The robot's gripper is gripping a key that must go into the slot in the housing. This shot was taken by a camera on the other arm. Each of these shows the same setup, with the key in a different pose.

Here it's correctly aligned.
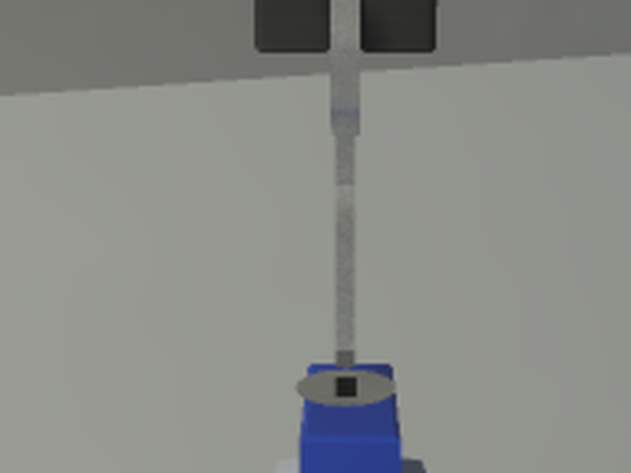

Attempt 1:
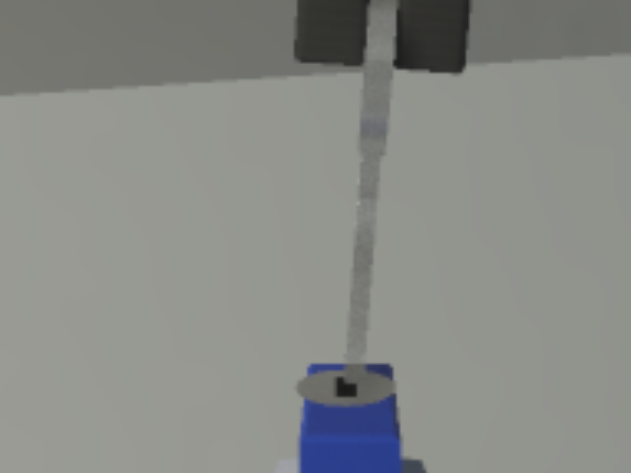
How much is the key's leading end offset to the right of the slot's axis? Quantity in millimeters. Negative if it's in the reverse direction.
+1.0

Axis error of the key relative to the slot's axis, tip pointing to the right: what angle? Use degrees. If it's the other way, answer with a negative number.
-4
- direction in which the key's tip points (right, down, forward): [-0.08, 1.00, -0.03]

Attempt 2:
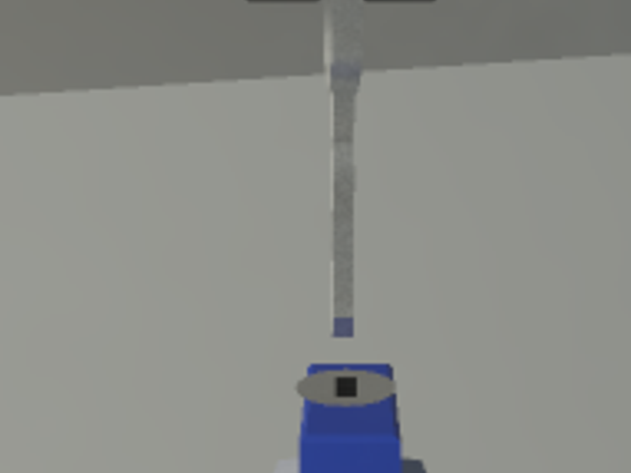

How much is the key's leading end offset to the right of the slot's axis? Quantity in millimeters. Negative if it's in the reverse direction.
-0.5

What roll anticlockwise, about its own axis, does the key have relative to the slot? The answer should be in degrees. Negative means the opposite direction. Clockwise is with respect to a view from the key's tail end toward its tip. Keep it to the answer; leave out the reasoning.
+4

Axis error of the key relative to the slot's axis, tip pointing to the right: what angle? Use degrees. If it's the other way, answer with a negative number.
0
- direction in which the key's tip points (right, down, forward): [0.00, 1.00, 0.07]

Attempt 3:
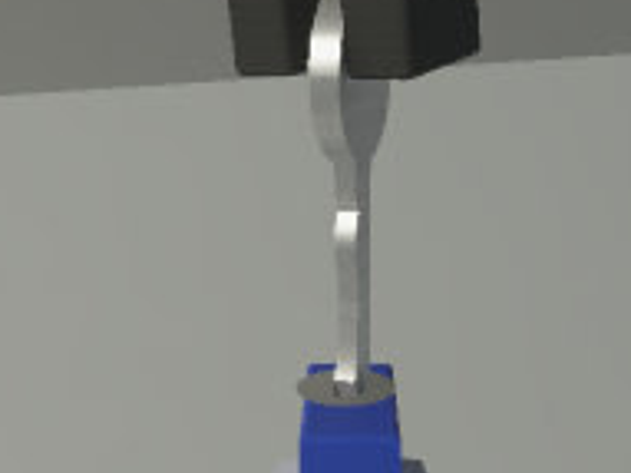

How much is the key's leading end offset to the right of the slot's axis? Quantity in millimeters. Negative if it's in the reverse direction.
+0.8

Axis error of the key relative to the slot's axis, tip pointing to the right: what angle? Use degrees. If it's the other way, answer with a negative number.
0
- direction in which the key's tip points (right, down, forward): [0.00, 0.99, 0.13]

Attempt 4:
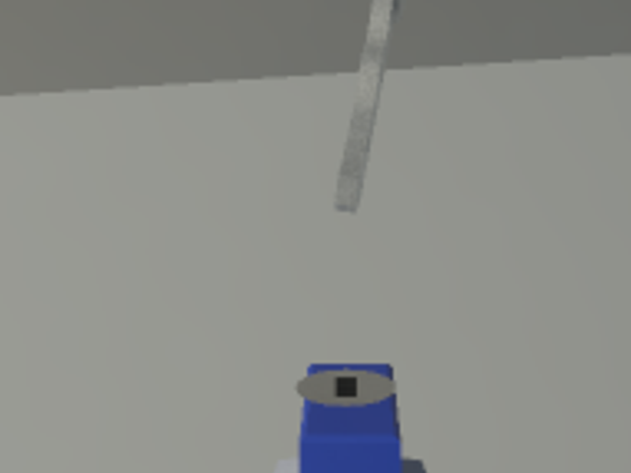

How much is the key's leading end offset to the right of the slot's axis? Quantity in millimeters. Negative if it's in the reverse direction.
-0.1

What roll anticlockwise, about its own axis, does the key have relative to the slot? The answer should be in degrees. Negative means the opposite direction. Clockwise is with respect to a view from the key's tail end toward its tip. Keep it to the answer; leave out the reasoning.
-5

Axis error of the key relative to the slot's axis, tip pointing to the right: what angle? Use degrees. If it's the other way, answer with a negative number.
-10
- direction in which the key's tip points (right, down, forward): [-0.18, 0.89, -0.42]

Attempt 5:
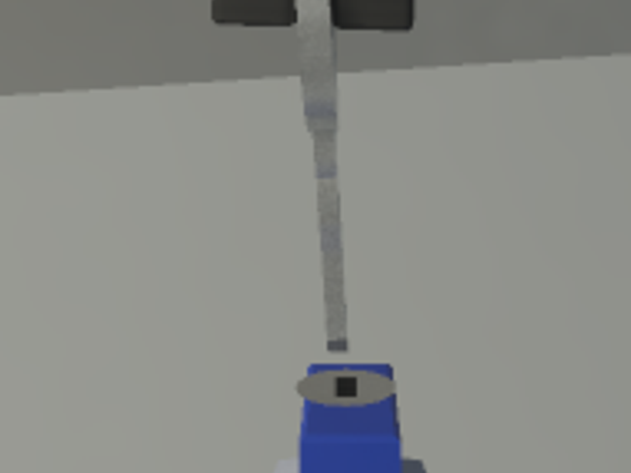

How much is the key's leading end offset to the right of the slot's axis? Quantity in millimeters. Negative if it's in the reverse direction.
-1.0

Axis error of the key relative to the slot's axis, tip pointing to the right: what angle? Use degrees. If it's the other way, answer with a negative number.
+3
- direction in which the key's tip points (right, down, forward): [0.05, 0.95, 0.30]

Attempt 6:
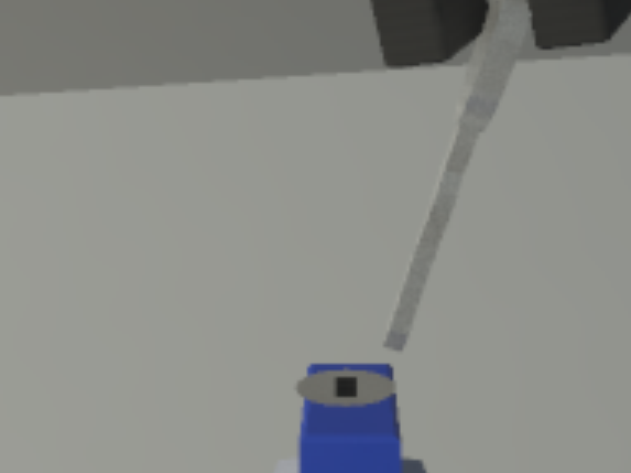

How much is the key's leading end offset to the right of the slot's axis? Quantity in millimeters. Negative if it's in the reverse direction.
+6.1

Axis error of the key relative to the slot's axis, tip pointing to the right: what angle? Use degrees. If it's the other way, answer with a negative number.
-19
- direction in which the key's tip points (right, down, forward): [-0.32, 0.94, 0.08]

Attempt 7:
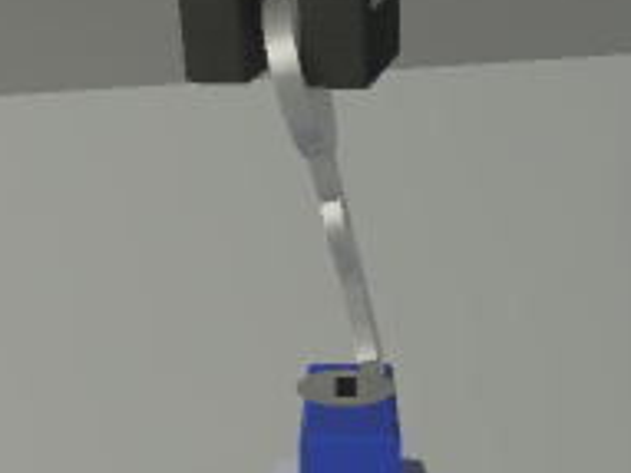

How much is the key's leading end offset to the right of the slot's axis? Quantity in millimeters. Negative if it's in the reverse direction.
+3.9

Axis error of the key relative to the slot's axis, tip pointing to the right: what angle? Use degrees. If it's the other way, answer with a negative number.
+14
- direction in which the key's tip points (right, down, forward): [0.23, 0.97, 0.04]
